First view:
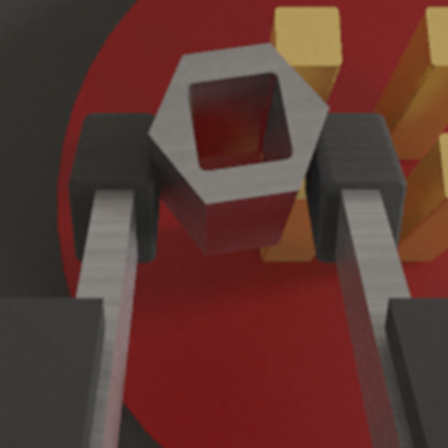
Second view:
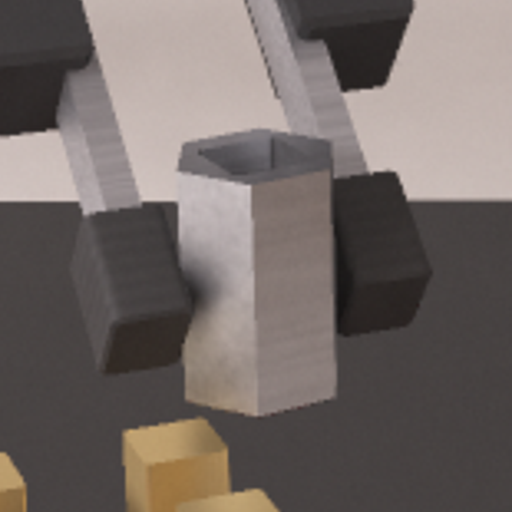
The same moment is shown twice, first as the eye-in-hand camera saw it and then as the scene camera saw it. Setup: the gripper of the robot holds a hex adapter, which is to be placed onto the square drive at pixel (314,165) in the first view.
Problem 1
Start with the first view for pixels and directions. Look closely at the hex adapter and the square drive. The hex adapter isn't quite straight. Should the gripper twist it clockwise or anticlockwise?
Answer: clockwise
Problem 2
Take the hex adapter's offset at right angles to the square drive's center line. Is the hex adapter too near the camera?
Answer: Yes
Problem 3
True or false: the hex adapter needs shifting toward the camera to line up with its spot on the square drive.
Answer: False
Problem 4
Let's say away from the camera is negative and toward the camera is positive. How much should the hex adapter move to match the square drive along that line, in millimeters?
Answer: -7.3 mm
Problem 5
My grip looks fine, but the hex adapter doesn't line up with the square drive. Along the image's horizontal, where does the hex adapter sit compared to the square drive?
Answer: To the left of it.
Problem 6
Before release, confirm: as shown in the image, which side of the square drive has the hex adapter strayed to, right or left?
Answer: Left
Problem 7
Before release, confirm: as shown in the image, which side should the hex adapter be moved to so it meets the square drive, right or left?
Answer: Right
